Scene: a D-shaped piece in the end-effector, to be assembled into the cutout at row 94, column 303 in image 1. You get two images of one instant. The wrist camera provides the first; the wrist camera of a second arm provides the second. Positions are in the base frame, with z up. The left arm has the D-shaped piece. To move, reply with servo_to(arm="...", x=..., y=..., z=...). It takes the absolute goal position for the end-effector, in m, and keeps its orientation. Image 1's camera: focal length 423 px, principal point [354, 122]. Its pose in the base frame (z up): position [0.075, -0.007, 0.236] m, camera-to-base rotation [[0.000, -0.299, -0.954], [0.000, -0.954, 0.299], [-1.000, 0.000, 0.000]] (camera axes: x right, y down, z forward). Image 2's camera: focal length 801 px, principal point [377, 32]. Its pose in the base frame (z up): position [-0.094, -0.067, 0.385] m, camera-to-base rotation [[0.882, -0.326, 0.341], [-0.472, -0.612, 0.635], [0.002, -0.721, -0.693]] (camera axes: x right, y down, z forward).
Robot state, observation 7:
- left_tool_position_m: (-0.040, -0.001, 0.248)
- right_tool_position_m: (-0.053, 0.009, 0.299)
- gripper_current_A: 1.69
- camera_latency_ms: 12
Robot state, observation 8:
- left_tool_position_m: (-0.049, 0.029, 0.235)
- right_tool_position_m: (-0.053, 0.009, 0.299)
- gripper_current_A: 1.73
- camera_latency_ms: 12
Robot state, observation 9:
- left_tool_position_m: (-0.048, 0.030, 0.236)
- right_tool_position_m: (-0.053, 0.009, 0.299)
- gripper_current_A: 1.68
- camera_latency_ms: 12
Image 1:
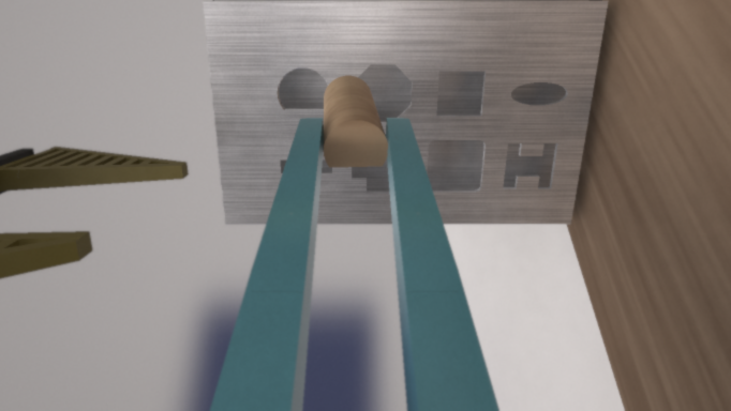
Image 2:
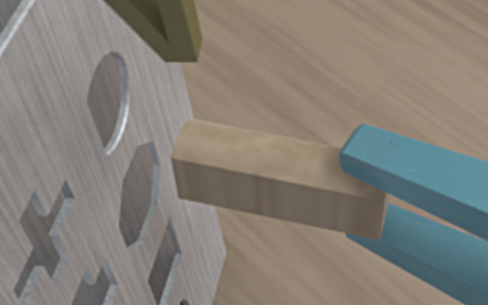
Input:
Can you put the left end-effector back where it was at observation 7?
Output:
servo_to(arm="left", x=-0.040, y=-0.001, z=0.248)

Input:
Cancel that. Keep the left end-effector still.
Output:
servo_to(arm="left", x=-0.048, y=0.030, z=0.236)

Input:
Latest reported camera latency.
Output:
12 ms

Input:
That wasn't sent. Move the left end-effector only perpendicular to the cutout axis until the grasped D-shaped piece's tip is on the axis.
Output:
servo_to(arm="left", x=-0.049, y=0.029, z=0.255)
